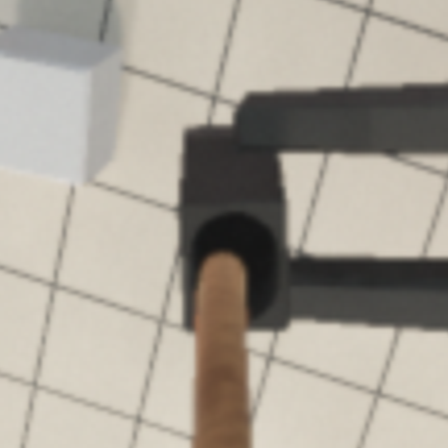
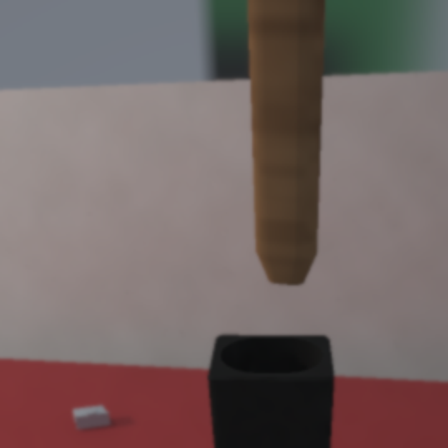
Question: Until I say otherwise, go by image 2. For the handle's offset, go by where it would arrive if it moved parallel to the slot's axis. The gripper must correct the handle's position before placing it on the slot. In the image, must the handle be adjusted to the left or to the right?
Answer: To the left
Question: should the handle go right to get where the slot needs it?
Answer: no
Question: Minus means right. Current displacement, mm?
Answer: -2.2 mm
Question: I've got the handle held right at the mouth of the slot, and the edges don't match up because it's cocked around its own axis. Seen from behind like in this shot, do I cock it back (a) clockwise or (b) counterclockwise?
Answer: b
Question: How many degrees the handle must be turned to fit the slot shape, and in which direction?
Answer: 15° counterclockwise
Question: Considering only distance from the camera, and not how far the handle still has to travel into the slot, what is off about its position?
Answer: It is too far from the camera
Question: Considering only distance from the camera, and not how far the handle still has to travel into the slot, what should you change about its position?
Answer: Move it closer to the camera
